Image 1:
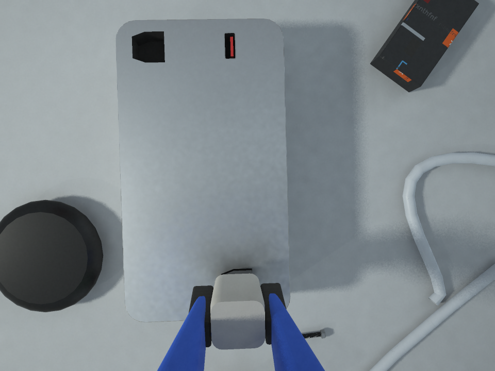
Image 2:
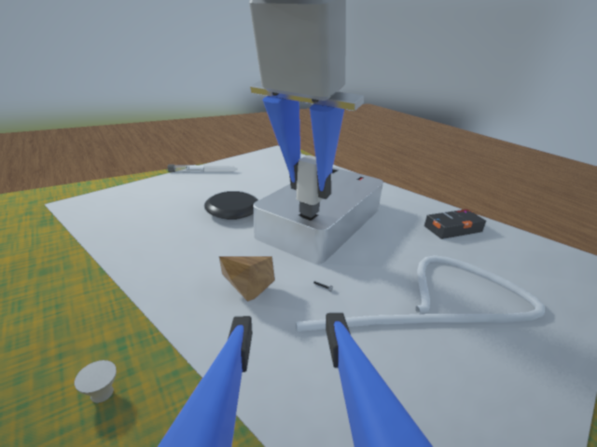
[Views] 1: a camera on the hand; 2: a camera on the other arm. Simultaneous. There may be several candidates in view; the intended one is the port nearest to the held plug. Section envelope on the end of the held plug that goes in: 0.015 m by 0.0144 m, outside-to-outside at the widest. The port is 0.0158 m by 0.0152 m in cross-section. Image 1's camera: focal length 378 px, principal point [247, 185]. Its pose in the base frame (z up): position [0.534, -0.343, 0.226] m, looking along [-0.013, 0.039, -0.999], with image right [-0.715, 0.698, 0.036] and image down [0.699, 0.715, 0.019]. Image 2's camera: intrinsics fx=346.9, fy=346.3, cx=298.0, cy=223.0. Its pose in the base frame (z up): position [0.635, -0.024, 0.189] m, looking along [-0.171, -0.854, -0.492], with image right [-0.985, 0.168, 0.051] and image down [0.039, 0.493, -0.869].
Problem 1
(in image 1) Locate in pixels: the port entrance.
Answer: [236, 283]
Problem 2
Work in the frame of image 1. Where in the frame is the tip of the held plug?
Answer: [236, 285]
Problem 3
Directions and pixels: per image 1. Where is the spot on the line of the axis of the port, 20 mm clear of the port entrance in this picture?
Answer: [237, 296]
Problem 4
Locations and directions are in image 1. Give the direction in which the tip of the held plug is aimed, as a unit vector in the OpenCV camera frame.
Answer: [-0.04, -0.02, 1.00]
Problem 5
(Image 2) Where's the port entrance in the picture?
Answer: [307, 215]
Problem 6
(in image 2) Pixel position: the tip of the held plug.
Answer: [308, 212]
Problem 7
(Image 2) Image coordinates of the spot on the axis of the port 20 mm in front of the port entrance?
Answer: [309, 196]
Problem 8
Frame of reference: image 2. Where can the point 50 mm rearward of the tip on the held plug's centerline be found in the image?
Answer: [312, 161]
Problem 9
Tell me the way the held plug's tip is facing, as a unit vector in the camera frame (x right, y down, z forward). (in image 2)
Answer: [-0.05, 0.87, 0.49]
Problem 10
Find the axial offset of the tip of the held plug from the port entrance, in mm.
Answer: 3.2 mm
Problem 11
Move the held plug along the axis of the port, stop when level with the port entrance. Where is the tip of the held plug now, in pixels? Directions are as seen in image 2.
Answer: [308, 215]
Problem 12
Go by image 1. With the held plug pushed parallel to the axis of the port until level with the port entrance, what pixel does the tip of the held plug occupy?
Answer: [236, 283]
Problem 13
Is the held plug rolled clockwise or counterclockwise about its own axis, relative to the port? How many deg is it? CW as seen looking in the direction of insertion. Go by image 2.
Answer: 0 deg
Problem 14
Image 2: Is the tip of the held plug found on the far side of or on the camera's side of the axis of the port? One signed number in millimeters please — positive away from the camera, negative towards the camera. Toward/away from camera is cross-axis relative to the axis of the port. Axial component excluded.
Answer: +0.3
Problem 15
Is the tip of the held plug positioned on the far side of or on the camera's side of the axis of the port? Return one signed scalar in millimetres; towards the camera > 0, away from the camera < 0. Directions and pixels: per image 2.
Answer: -0.3
